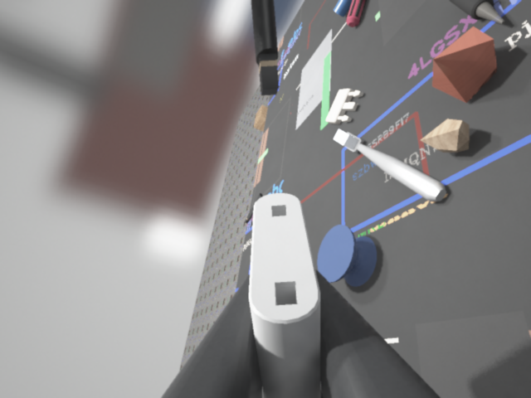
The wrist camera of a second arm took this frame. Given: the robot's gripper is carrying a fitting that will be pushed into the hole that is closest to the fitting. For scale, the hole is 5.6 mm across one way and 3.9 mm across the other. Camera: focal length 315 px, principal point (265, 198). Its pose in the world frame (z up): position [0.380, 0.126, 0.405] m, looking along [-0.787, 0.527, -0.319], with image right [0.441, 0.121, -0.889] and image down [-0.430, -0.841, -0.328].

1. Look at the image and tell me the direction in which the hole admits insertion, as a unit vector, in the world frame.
[-0.71, -0.48, -0.51]

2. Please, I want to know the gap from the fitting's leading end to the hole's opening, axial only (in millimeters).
29.8 mm

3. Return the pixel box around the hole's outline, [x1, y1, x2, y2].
[271, 204, 287, 216]

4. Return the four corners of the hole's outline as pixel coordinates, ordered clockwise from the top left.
(271, 205), (285, 204), (287, 215), (271, 216)

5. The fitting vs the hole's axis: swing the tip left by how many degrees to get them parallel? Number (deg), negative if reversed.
0

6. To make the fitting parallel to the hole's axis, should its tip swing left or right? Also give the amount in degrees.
0°

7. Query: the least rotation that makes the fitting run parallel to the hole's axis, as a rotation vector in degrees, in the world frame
[12, 4, -21]

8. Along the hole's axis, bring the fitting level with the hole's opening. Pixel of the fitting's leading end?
(278, 207)

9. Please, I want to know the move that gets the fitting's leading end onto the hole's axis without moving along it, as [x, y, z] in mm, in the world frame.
[0.9, -1.6, 0.2]

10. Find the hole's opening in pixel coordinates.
(279, 210)

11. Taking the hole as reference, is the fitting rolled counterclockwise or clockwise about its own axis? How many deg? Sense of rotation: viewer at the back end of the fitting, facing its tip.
Counterclockwise, 6°

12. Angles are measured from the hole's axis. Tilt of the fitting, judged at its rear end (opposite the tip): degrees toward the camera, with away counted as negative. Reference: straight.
-25°

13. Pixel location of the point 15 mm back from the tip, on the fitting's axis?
(264, 23)

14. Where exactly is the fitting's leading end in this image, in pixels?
(269, 92)

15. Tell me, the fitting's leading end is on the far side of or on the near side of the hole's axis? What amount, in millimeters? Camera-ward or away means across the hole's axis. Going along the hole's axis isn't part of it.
Far side, 1.8 mm

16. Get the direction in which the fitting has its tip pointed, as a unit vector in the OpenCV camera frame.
[0.09, 0.99, 0.06]
